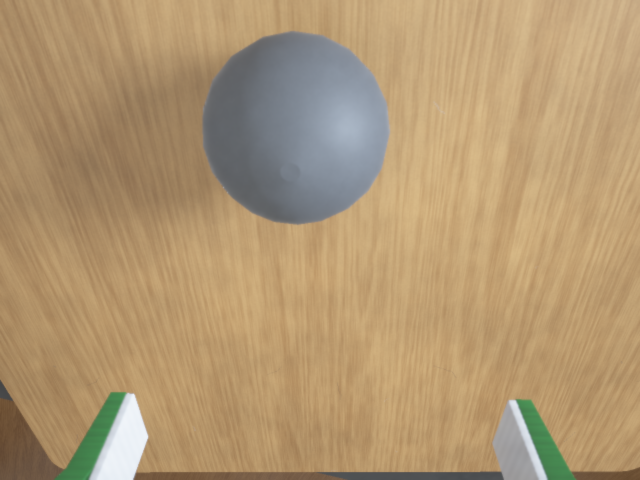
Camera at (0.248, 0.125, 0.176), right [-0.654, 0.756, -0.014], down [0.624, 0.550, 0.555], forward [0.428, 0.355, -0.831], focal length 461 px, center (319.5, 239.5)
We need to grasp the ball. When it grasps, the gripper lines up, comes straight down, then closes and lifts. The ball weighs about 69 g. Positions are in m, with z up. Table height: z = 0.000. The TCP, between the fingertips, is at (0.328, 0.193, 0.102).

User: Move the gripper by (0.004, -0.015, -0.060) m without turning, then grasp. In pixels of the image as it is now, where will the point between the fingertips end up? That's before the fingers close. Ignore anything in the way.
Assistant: (284, 261)

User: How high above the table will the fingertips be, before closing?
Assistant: 0.042 m

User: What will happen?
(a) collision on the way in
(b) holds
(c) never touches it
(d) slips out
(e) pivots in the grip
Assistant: c
